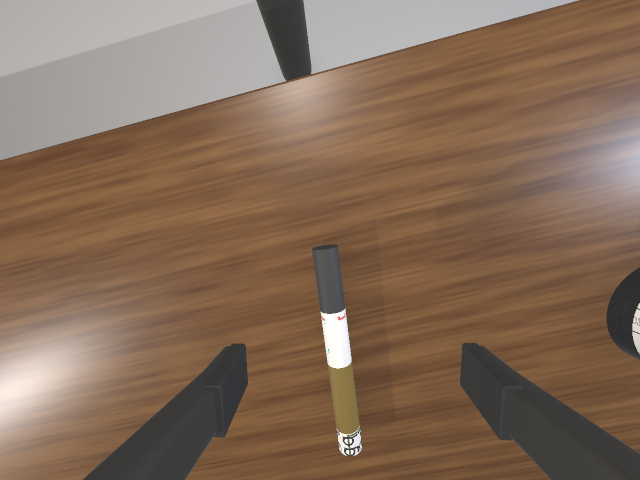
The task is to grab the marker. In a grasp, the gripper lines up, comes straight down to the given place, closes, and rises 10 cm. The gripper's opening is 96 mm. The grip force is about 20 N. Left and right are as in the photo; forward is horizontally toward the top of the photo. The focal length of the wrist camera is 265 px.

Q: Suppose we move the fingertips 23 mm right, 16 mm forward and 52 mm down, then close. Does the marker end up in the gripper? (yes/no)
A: yes

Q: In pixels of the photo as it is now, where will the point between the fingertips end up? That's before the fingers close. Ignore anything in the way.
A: (381, 291)

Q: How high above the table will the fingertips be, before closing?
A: 7 mm
